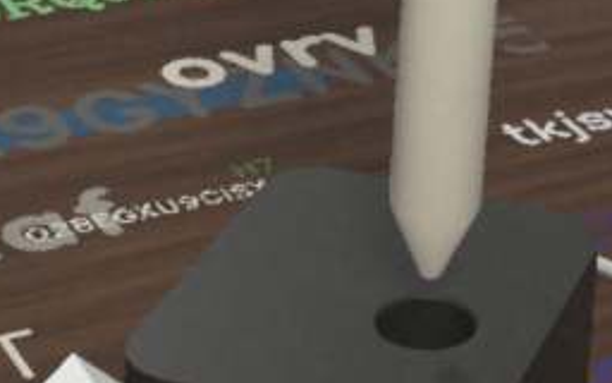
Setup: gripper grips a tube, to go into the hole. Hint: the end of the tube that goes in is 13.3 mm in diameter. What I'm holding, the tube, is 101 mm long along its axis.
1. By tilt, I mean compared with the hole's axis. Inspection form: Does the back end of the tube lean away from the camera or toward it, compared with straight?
The back end leans 2° toward the camera.
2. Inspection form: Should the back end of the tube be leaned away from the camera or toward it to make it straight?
The back end should be leaned 2° away from the camera.
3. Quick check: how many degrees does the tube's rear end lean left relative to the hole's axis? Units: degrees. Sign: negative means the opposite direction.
-1
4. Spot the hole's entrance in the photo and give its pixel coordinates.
[426, 321]
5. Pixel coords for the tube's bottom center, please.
[430, 272]
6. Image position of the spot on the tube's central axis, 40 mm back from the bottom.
[447, 26]
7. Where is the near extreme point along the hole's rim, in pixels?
[424, 348]
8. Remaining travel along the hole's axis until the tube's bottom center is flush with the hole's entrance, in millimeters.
8 mm
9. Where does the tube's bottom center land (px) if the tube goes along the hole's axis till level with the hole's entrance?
[427, 321]
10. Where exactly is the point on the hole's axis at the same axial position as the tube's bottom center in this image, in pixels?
[429, 272]
